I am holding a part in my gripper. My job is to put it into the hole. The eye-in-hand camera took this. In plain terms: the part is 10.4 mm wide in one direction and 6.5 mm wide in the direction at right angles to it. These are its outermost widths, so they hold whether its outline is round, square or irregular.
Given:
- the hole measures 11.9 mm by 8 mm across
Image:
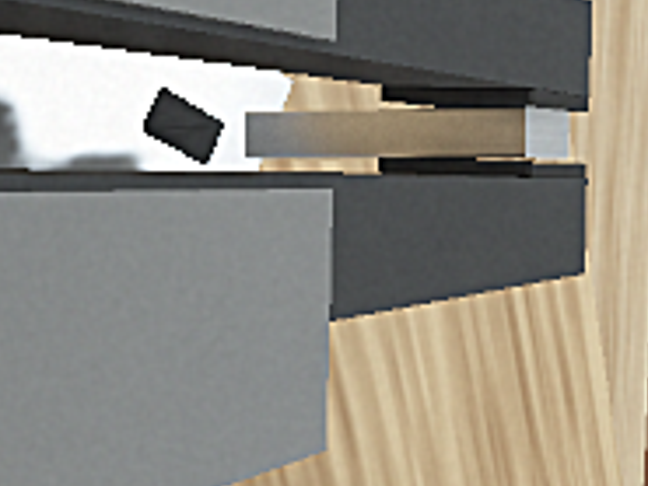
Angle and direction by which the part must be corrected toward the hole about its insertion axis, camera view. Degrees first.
27° clockwise
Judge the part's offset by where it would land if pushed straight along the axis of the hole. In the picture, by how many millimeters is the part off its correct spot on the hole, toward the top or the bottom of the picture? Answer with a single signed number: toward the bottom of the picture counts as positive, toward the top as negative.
+3 mm
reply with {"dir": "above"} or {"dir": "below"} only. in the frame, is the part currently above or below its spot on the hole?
{"dir": "below"}
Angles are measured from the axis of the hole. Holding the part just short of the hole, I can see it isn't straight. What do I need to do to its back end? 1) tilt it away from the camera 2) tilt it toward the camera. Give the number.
2
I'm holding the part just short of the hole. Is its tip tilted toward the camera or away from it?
Toward the camera.
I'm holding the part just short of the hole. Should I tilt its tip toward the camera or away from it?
Away from the camera.
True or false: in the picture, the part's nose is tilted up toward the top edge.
True
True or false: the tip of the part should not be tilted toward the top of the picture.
True
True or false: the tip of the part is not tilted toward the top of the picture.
False
